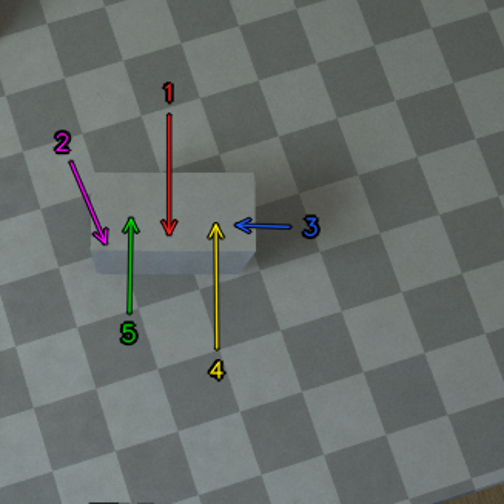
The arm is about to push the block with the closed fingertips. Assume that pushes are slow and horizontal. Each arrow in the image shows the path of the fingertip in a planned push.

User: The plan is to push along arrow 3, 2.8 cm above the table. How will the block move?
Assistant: It slides along with almost no turn.
